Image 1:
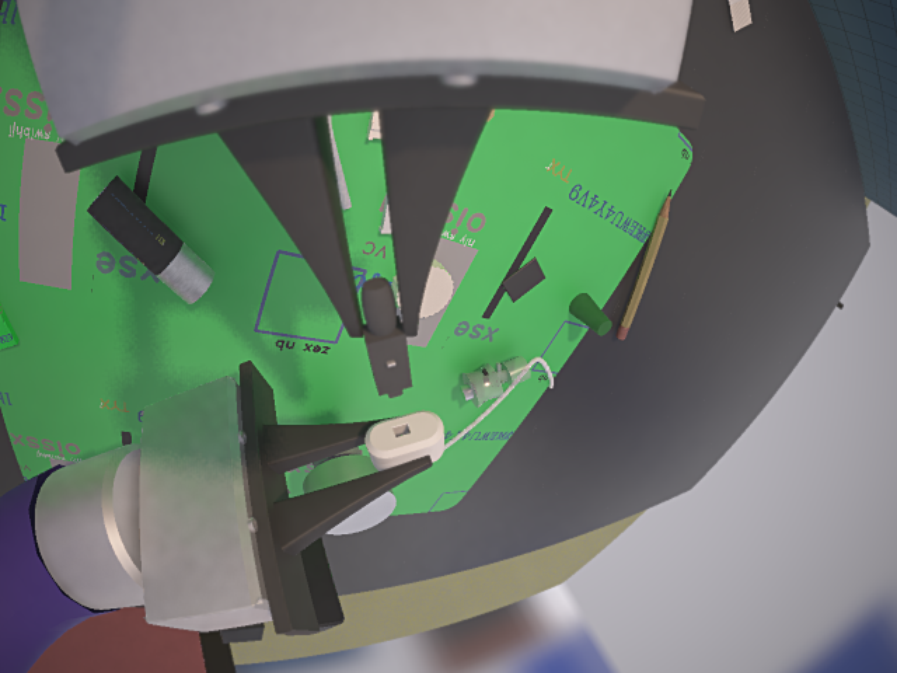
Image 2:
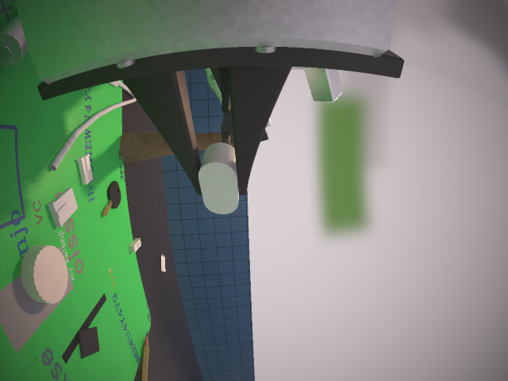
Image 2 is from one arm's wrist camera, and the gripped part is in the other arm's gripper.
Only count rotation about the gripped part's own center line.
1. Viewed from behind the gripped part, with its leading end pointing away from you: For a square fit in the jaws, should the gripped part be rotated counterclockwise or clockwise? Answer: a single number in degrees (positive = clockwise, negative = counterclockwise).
18
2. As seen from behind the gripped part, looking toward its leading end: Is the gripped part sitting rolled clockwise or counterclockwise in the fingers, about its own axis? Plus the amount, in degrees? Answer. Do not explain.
Counterclockwise, 18 deg
